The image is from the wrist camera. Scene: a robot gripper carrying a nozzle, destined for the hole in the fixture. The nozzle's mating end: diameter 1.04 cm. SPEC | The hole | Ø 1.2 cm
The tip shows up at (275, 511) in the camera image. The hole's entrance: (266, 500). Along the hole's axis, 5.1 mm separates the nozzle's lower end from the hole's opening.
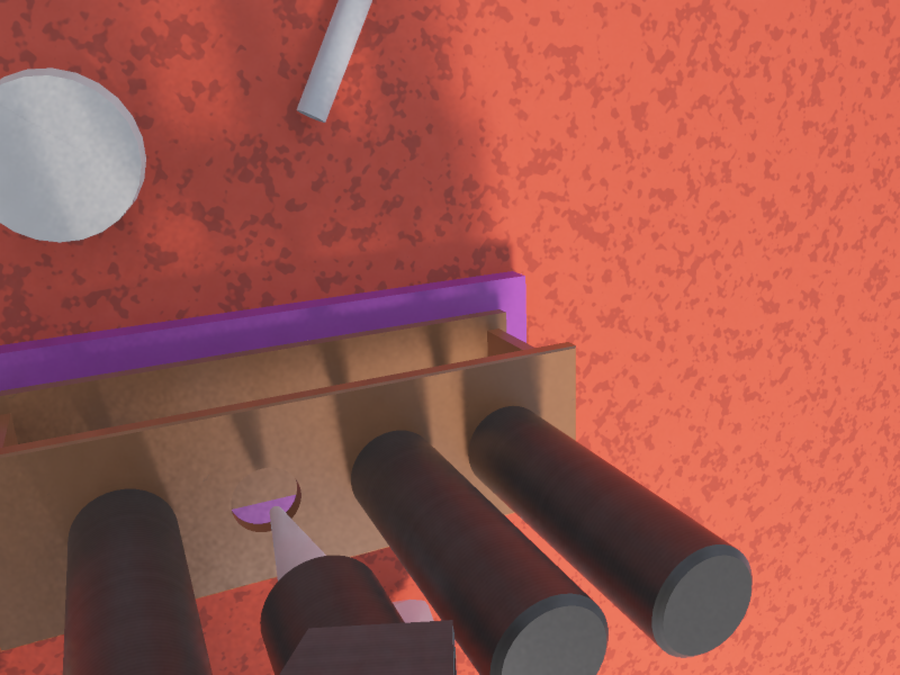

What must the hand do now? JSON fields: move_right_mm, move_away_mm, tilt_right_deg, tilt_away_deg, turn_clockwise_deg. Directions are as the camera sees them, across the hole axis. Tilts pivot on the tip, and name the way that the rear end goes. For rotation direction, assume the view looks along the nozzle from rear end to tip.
{"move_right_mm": -0.5, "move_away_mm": 0.0, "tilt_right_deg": 0, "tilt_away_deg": 1, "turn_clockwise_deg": 0}
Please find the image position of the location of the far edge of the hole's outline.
(279, 527)
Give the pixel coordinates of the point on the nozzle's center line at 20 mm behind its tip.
(304, 572)
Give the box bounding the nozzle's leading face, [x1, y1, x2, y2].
[269, 506, 281, 517]
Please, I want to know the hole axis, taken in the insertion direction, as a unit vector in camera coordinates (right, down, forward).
[-0.40, -0.25, 0.88]
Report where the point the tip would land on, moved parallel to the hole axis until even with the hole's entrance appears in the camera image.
(269, 498)
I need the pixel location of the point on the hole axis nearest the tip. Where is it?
(273, 513)
